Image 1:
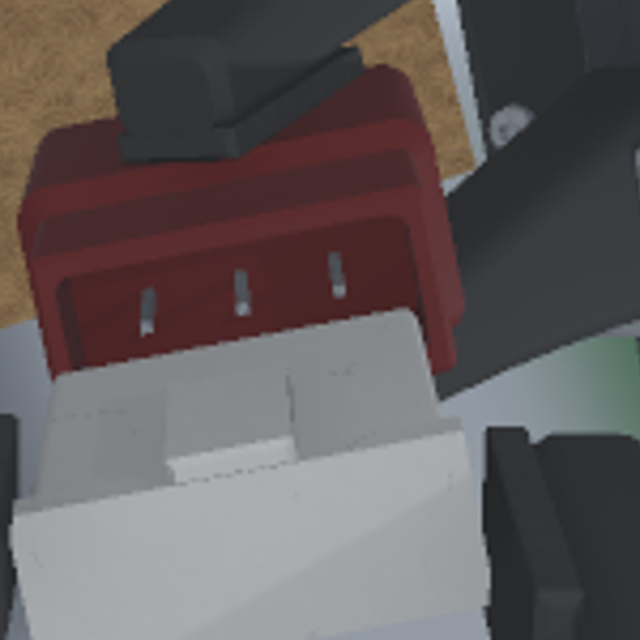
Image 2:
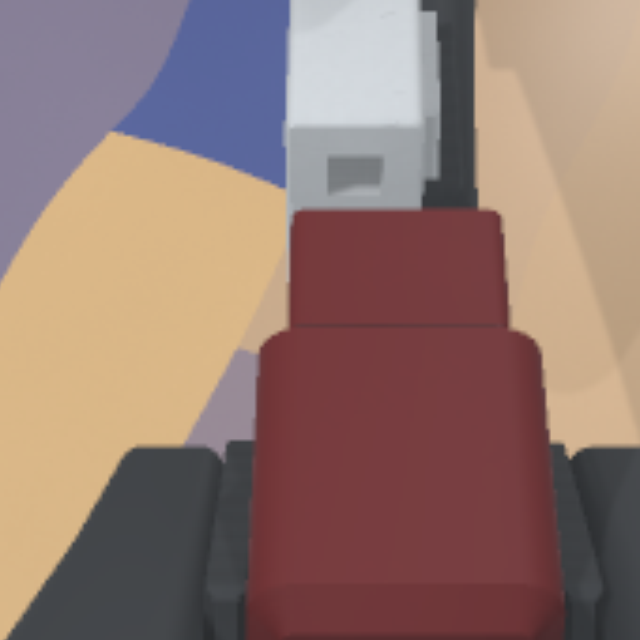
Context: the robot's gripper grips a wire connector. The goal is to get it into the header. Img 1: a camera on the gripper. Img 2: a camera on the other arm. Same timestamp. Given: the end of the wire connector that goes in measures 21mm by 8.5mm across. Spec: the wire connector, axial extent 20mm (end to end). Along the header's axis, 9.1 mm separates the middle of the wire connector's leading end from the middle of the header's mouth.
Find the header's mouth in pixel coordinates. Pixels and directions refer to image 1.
(243, 317)

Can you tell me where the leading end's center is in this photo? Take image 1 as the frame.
(246, 410)

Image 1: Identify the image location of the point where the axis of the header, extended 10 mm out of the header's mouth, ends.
(245, 375)

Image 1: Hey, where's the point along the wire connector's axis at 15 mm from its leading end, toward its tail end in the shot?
(249, 519)

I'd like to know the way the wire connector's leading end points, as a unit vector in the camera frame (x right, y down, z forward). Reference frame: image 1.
[0.00, -0.14, 0.99]

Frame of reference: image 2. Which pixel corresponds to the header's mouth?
(393, 350)

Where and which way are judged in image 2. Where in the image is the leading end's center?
(353, 244)

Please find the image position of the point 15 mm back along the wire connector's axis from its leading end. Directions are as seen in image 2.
(354, 88)

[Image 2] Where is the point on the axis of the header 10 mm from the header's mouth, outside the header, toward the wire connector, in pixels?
(390, 230)

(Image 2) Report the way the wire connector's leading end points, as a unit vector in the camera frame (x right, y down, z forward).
[0.01, 0.62, -0.79]

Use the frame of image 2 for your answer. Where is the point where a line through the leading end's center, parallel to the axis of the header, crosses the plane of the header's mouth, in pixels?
(353, 354)

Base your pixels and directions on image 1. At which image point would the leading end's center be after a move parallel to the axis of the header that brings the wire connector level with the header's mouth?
(244, 355)

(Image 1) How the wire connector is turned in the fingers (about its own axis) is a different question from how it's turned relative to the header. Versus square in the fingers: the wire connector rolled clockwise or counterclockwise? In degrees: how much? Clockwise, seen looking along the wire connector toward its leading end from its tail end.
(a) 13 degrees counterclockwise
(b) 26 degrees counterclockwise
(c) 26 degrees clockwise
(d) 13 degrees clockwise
a

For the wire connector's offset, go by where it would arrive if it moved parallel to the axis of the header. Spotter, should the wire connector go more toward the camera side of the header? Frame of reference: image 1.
Yes

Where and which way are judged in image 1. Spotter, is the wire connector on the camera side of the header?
No

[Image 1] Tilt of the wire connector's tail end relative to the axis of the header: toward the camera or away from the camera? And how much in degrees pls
0 degrees

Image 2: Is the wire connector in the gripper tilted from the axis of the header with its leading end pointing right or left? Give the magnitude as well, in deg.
0 degrees
